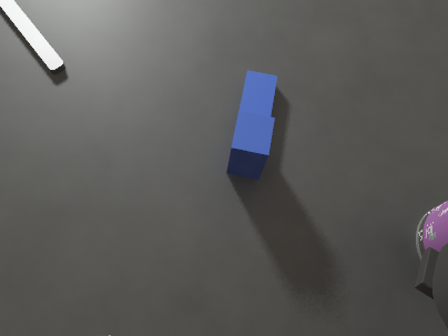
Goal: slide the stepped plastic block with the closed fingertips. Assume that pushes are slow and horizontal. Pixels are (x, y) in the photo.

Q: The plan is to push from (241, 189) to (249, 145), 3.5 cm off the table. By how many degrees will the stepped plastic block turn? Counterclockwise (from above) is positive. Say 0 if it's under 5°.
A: 0
